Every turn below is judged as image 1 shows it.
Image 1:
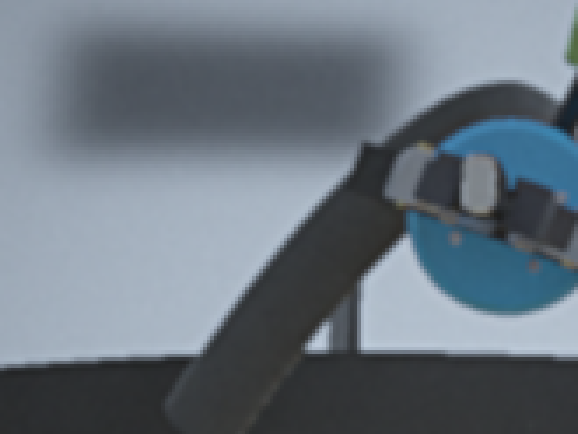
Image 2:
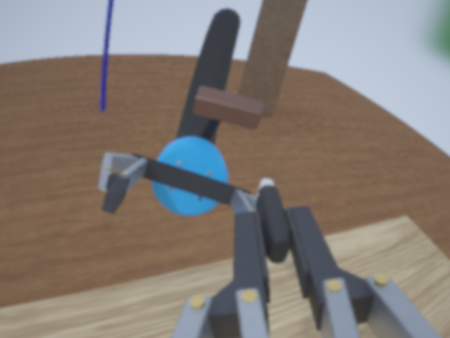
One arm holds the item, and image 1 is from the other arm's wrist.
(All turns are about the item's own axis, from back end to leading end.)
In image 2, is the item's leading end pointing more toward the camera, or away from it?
Away
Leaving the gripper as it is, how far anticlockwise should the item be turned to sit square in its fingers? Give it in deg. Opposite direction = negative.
-18.4
